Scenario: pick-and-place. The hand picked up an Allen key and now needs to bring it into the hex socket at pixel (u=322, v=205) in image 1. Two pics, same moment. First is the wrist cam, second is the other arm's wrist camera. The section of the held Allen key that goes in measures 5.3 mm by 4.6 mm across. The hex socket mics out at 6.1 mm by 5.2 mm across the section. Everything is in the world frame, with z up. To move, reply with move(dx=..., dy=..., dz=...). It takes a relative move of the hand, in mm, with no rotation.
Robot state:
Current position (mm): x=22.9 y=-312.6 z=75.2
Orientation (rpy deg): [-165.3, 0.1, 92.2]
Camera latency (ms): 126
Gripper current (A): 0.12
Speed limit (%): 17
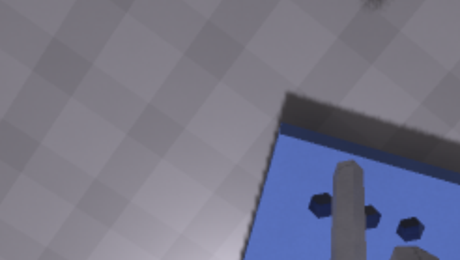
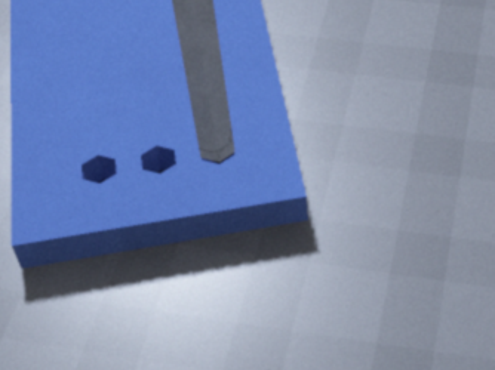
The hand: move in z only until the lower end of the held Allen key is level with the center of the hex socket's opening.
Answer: move(dx=0.0, dy=0.0, dz=-18.6)

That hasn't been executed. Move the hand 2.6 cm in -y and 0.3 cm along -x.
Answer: move(dx=-3.0, dy=-26.0, dz=0.0)
